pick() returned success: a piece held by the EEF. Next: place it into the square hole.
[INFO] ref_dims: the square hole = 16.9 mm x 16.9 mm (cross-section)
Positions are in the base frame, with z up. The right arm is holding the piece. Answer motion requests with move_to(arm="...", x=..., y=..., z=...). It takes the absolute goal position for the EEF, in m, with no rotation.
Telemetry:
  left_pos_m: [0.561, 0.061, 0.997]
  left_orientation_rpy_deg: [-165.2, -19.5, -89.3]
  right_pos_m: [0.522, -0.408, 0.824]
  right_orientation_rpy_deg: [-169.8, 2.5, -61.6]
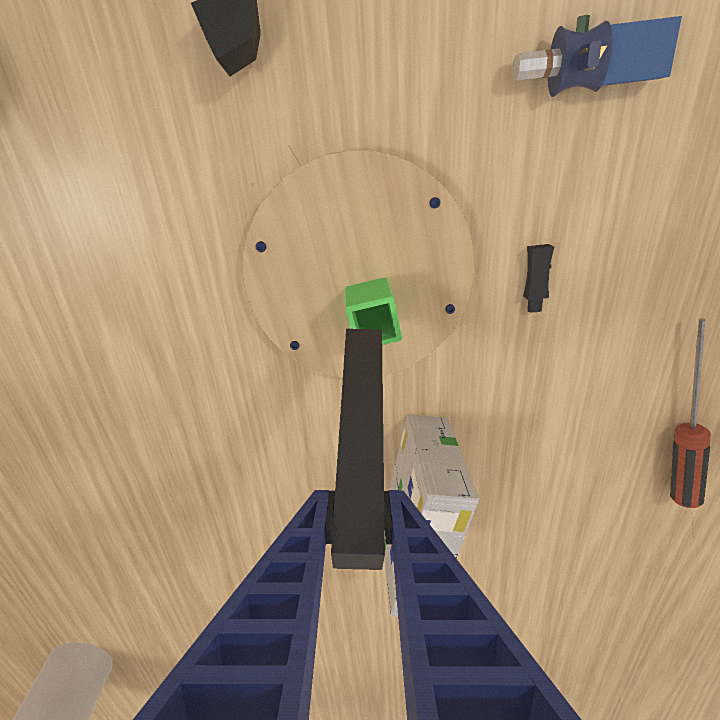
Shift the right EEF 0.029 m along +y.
move_to(arm="right", x=0.522, y=-0.379, z=0.824)
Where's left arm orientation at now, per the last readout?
[-165.2, -19.5, -89.3]
